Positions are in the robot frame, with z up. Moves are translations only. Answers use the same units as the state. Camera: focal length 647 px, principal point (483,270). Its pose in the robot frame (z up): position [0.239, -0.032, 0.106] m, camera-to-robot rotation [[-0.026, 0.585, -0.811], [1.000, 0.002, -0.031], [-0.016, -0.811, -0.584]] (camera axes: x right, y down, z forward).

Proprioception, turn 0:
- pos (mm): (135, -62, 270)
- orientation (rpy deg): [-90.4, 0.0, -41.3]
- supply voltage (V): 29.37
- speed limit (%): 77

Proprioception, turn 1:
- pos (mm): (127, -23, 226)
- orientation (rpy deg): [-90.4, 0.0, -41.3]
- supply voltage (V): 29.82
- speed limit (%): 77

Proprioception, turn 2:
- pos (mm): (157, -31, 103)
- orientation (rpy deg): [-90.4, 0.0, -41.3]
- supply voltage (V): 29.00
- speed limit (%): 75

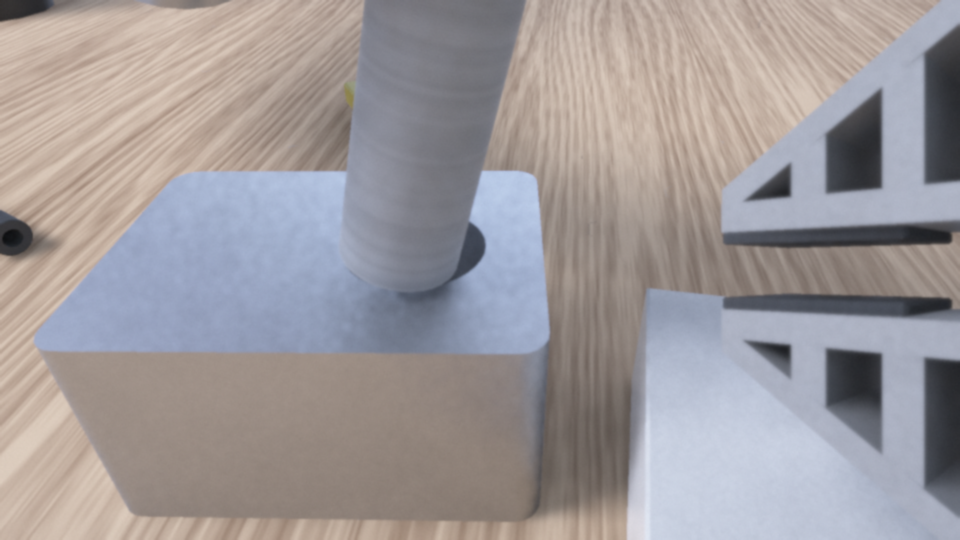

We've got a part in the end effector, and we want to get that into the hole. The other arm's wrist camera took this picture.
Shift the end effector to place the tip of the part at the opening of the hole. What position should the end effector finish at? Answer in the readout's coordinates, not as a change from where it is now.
(151, -29, 100)
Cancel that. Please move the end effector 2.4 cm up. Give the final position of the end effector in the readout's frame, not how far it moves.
(157, -31, 127)
